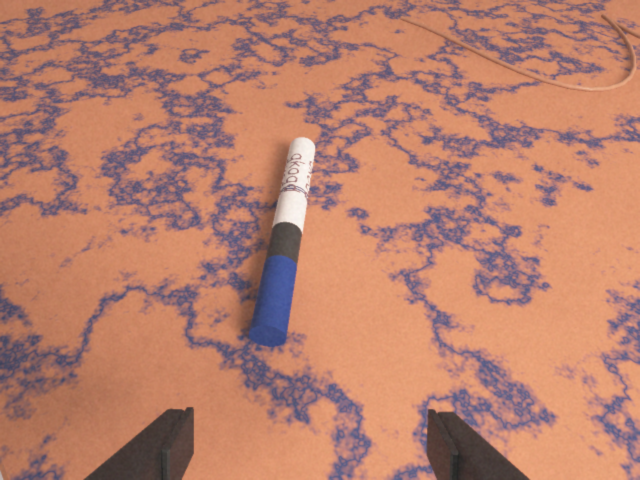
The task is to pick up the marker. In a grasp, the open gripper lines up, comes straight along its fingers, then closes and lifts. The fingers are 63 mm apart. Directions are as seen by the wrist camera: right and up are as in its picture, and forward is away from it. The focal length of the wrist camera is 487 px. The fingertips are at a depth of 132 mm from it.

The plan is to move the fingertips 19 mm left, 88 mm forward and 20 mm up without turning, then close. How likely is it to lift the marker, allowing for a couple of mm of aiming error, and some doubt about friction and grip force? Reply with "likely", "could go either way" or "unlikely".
likely
